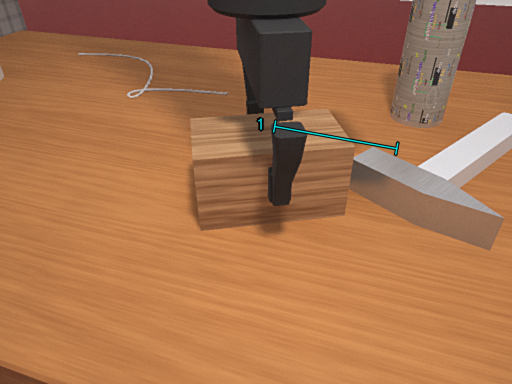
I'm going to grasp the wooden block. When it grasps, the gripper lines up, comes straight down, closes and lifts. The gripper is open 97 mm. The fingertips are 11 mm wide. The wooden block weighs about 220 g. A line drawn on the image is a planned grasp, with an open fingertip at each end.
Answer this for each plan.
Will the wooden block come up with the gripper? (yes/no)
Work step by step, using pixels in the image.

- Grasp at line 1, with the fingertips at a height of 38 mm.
Open fingertips: [274, 126] and [396, 148]
Way in: clear.
The fingers overlap it by 20 mm from their tips.
They meet a corner or a slope.
That's too steep for friction to hold.
Answer: no
